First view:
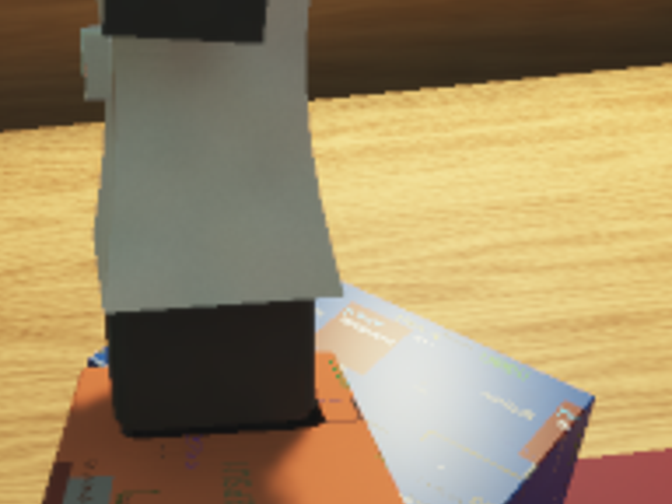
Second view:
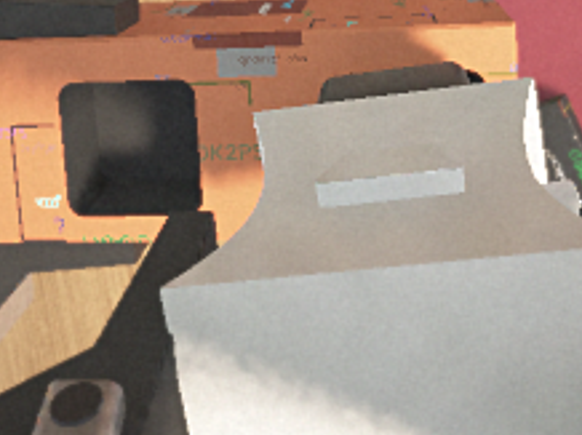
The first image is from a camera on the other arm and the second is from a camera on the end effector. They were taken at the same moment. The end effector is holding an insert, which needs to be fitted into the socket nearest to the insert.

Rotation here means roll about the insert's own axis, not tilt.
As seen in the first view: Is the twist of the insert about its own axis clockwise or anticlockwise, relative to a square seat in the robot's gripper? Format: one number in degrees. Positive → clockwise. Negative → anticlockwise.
-6
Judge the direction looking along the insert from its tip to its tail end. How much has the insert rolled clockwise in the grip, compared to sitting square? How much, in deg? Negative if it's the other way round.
6
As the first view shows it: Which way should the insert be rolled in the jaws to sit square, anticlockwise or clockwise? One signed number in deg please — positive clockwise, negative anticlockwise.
6
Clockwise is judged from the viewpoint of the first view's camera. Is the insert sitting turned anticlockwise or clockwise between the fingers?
Anticlockwise
